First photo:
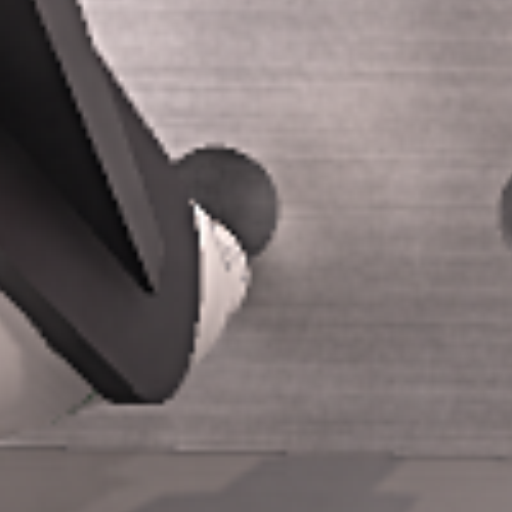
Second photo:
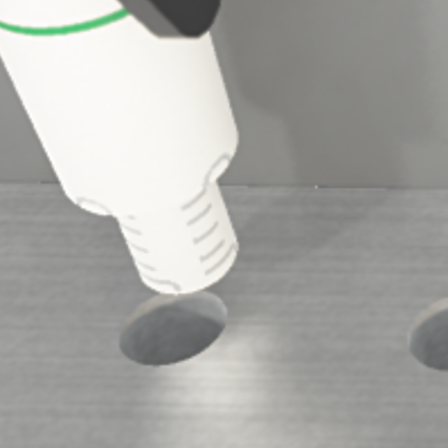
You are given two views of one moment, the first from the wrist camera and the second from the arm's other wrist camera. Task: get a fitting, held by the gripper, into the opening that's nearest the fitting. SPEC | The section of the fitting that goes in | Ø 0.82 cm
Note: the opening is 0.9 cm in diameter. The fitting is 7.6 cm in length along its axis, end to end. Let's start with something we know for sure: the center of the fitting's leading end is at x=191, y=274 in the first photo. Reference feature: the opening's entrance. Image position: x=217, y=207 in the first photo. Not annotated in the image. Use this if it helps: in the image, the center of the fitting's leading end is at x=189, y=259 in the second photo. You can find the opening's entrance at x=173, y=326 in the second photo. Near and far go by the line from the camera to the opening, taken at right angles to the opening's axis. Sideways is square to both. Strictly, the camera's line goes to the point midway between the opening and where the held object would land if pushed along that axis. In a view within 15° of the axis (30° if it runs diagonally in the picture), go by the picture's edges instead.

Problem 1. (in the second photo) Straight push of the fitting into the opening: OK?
No. Swing the fitting's rear end 3° right and 3° farther from the camera, pivoting on its tip. Shift the fitting 2.8 mm left and 3.6 mm closer to the camera. Then guide it straight in.

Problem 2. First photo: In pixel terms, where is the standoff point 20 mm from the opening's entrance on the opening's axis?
x=110, y=232

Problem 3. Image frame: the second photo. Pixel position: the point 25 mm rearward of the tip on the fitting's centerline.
x=109, y=44

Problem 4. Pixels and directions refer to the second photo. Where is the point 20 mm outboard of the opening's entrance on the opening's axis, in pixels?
x=118, y=151

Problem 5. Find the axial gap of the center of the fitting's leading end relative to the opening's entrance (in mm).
3.6 mm

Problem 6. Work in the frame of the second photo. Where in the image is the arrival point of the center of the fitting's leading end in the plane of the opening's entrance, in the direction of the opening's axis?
x=198, y=288

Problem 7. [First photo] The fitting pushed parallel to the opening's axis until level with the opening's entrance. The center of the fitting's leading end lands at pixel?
x=208, y=269
